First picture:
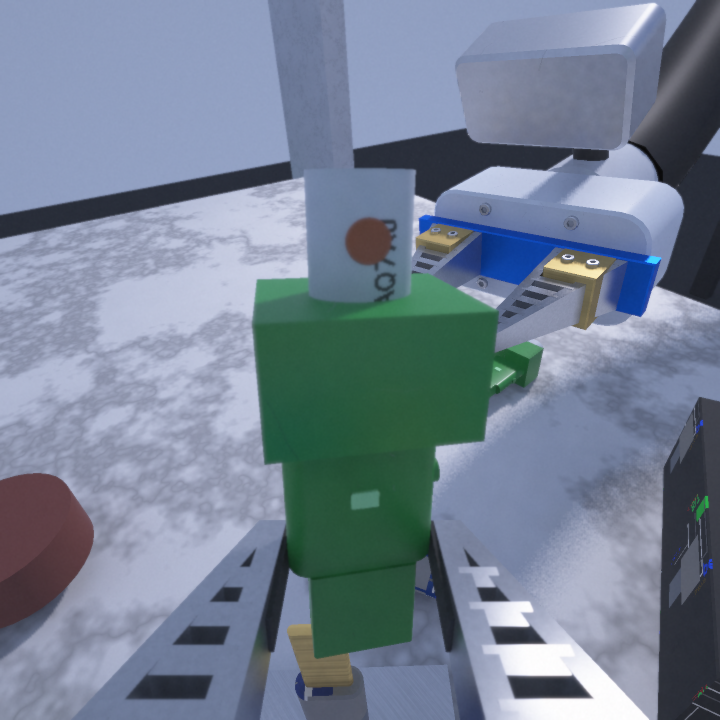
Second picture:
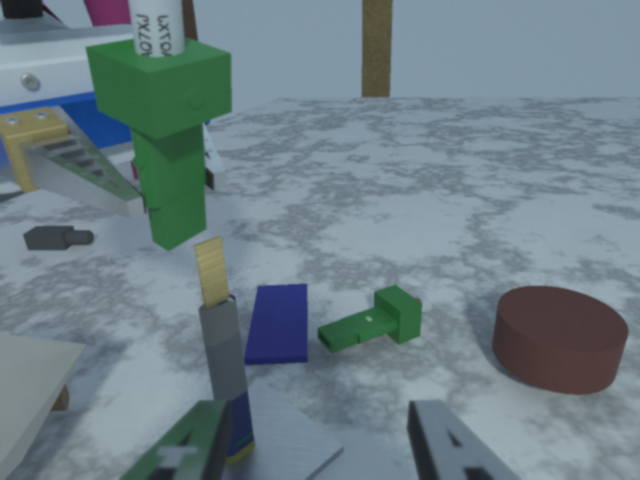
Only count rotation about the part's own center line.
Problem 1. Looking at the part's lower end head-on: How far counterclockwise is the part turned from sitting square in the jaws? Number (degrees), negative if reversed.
-10.9
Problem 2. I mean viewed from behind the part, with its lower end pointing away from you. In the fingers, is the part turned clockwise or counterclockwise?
Counterclockwise
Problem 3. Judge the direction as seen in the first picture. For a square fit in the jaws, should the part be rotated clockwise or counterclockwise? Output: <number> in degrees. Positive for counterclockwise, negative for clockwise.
-10.9
